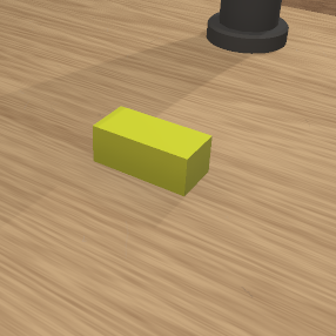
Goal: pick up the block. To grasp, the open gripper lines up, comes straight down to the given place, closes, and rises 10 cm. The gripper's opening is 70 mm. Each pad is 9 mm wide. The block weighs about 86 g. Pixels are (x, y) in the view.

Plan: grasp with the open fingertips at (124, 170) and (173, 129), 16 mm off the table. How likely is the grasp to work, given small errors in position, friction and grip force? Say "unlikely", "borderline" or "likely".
likely
